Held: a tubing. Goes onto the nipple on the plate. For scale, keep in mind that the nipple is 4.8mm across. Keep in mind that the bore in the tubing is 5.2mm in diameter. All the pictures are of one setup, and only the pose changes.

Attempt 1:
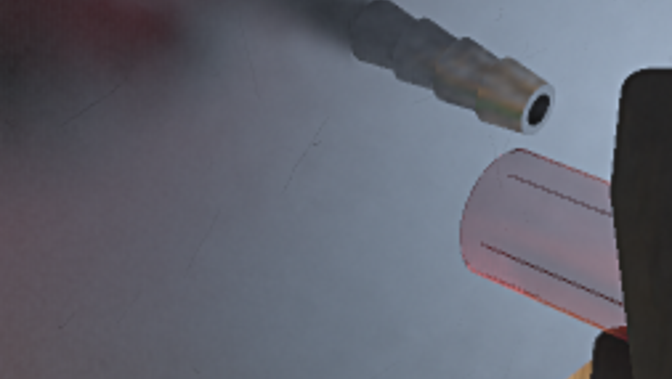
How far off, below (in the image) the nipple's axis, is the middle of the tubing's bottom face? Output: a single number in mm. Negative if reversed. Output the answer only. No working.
7.2
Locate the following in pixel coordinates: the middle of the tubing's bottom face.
(498, 211)
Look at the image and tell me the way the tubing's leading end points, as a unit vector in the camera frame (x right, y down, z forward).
[-0.76, -0.36, 0.55]

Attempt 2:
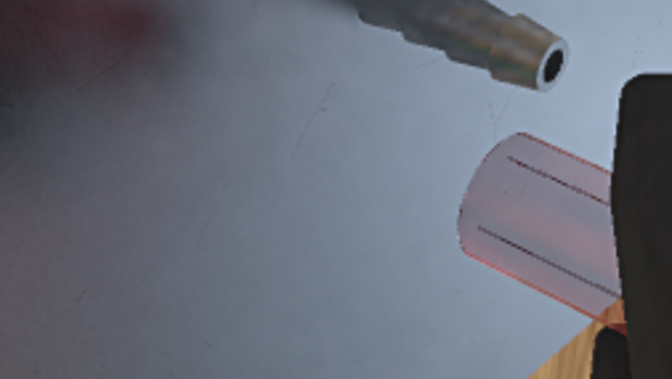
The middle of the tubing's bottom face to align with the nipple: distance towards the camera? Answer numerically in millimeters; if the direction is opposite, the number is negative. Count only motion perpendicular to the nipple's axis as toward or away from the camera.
-0.1
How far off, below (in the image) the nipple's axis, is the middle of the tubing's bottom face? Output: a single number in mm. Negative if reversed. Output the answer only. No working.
9.2
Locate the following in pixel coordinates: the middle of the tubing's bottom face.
(496, 194)
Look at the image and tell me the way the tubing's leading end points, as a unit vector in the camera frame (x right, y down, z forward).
[-0.78, -0.42, 0.47]

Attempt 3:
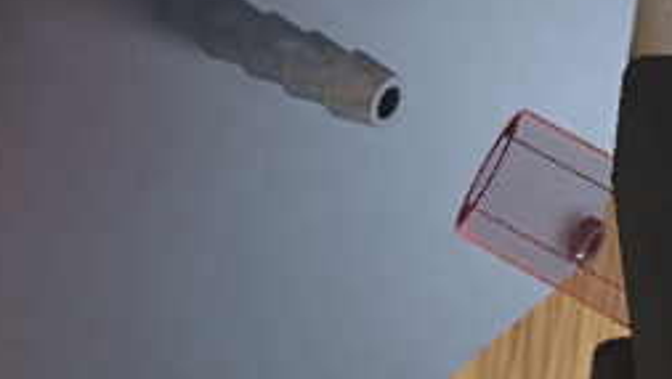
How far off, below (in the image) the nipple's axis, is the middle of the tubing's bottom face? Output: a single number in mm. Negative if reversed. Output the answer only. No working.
1.2
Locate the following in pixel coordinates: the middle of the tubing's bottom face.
(488, 170)
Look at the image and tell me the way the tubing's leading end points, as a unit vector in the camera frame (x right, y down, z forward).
[-0.86, -0.49, 0.13]

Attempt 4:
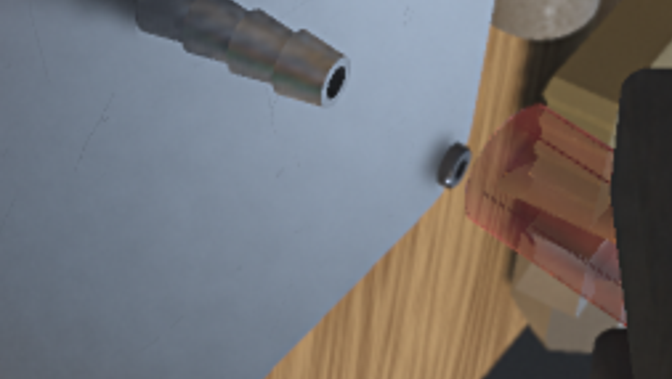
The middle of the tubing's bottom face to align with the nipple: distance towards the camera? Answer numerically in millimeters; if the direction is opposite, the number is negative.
3.0
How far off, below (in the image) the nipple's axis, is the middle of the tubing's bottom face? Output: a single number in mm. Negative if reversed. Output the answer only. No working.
0.1
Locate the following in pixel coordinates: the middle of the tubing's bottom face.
(506, 162)
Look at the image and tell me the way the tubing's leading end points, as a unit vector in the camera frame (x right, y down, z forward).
[-0.72, -0.53, 0.44]

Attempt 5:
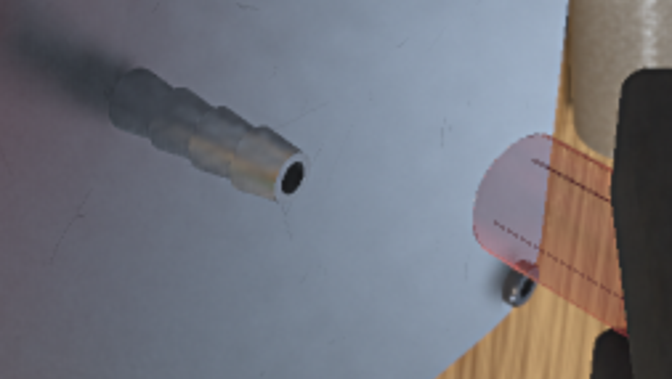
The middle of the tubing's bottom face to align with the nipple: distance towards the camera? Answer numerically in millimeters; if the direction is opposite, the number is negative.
9.1
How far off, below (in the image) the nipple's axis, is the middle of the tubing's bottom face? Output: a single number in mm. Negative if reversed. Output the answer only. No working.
-5.6
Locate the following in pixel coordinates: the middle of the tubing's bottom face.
(518, 193)
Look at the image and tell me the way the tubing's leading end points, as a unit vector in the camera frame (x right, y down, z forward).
[-0.64, -0.44, 0.63]

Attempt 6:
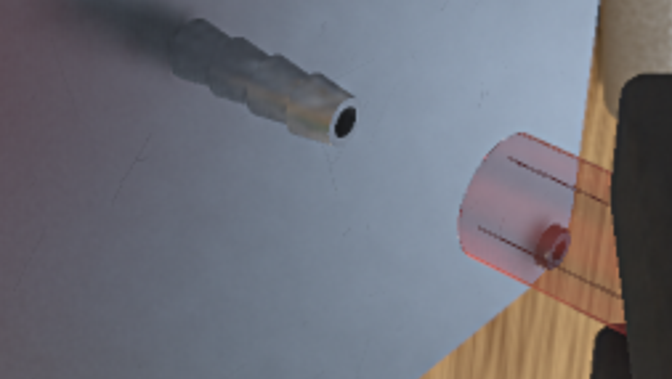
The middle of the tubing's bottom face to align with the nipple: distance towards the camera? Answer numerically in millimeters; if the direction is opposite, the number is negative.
0.0
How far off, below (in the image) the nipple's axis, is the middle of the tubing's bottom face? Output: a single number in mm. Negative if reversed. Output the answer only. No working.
0.0
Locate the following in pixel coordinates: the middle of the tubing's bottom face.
(496, 194)
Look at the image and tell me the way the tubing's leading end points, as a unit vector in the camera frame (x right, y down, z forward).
[-0.78, -0.42, 0.47]

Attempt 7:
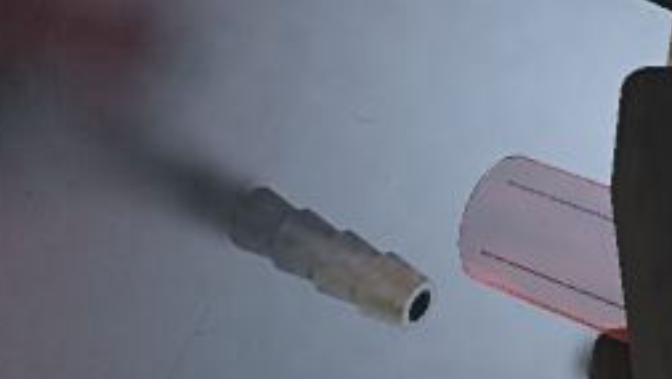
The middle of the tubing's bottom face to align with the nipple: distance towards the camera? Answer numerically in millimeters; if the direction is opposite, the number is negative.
3.0
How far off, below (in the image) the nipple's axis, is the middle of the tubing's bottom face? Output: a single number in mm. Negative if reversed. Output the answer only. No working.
-7.6
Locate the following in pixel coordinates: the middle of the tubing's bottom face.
(497, 217)
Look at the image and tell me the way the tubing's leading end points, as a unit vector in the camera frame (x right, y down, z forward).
[-0.77, -0.33, 0.55]
